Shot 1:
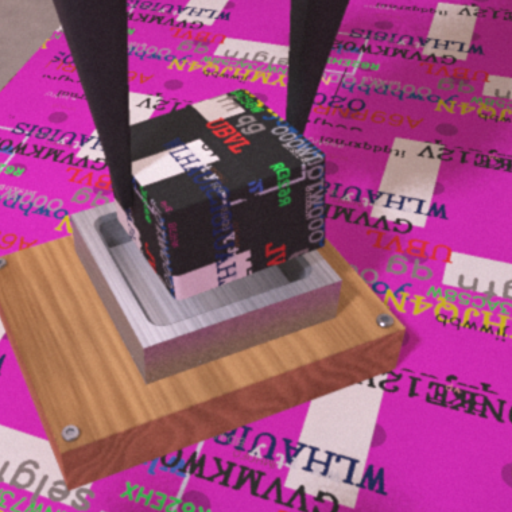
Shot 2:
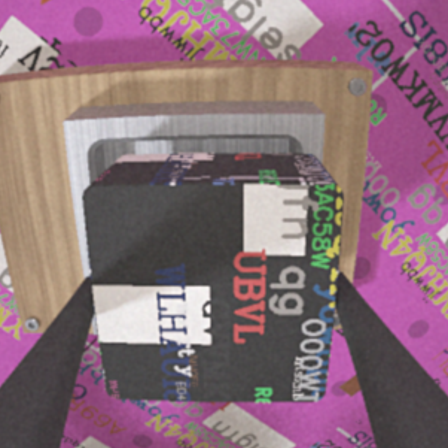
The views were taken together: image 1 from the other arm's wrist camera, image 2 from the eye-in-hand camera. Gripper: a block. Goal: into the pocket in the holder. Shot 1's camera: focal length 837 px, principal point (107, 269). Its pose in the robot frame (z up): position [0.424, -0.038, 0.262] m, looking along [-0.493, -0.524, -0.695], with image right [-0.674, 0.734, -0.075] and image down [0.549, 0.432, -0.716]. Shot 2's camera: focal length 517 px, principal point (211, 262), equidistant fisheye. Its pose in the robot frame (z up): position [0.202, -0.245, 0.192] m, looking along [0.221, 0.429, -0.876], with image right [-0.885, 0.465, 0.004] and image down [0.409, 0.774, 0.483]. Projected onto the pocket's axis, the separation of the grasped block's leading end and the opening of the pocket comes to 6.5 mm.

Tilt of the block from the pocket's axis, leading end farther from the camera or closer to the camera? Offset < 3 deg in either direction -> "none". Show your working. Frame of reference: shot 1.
If it were straight, the block would be seen about 48° from end-on
It's seen about 53° from end-on
Its tail end leans 53 - 48 = 5° farther from the camera, so its leading end points closer to the camera
Final answer: Closer
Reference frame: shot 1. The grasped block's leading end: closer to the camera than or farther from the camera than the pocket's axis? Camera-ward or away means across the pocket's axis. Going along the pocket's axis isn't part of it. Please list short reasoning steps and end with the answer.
Shot 1: leading end at (216, 230), pocket at (198, 245)
Shot 2: leading end at (218, 248), pocket at (196, 235)
Let g be the gap along the axis, d the offset away from shot 1's camera, and s the offset to the right in shot 1
s ≈ 6.8 mm
In shot 1 it looks 5.7 mm out along the axis: 0.74 g + 0.68 d - 0.01 s = 5.7
In shot 2 it looks 3.9 mm out along the axis: 0.44 g - 0.84 d + 0.33 s = 3.9
Solving: g = 6.5 mm, d = 1.4 mm
Final answer: Farther
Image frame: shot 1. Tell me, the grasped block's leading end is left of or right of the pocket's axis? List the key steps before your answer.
Leading end at (216, 230), pocket at (198, 245)
Gap along the axis ≈ 6.5 mm
Pushed straight in, it lands at (216, 243)
Its miss has a component of 17.9 px right
Scale that way ≈ 2.64 px/mm
Offset = 17.9 / 2.64 = 6.8 mm
Final answer: Right
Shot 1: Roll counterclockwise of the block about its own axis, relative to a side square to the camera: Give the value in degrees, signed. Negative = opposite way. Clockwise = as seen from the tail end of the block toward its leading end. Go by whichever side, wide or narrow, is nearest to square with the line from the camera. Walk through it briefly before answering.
Across its leading end, its midline runs from (143, 256) to (286, 204)
Square to the camera, that would run from (138, 238) to (296, 221)
So it's rolled about 22° counterclockwise
Final answer: 22
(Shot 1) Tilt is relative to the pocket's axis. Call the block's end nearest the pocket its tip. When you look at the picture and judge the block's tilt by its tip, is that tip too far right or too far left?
The tip is too far right.
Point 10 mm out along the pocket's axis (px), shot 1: (198, 225)
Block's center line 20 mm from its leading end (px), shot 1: (211, 186)
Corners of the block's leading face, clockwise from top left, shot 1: (115, 216), (250, 169), (328, 245), (176, 303)
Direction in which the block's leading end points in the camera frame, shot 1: [0.16, 0.77, 0.62]
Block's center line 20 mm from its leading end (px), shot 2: (215, 275)
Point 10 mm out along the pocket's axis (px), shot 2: (196, 249)
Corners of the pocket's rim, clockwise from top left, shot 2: (91, 145), (297, 140), (287, 313), (112, 316)
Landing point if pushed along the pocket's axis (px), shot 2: (218, 239)
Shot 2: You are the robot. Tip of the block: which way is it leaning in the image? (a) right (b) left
a
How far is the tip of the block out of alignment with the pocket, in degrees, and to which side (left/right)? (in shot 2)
3 degrees, right
